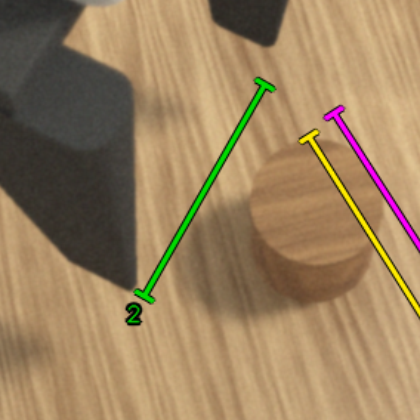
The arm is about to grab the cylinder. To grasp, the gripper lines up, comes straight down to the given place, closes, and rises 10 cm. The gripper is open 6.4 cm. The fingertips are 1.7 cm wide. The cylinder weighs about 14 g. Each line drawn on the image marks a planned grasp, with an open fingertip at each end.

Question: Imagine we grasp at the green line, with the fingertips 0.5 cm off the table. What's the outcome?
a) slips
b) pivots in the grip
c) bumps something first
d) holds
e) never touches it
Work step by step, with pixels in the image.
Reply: Open fingertips: [144, 296] and [264, 84]
Way in: clear.
Between the pads: nothing. They close 0.6 cm to the side of it.
Answer: e
